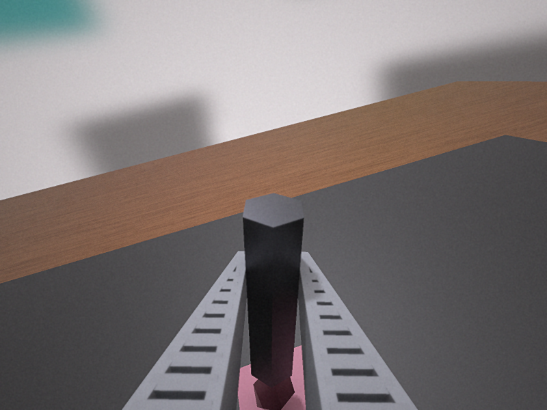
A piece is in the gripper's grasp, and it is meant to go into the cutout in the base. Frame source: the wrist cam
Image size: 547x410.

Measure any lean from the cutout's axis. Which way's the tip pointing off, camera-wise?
Away from the camera.

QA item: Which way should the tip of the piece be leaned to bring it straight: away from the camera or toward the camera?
The tip should be leaned 6.1° toward the camera.

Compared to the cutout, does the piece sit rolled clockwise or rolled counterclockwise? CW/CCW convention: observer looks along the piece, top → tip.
Clockwise

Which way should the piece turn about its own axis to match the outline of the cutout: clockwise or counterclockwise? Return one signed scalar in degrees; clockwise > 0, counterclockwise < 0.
-14.8

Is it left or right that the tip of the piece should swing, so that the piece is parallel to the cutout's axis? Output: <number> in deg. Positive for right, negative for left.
10.6

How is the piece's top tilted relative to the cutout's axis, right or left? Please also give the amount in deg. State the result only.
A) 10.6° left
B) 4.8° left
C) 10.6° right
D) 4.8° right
C
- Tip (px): (271, 363)
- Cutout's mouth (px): (273, 388)
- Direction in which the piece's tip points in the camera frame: [-0.01, 0.87, 0.49]
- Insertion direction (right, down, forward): [0.20, 0.87, 0.45]
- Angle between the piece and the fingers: 90.0°
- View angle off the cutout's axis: 30.8°
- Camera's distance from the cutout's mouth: 16.4 cm

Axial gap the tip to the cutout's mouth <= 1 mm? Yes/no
No
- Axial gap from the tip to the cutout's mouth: 19.6 mm
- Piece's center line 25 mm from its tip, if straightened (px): (259, 327)
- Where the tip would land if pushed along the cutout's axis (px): (279, 387)
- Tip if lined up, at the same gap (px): (265, 364)
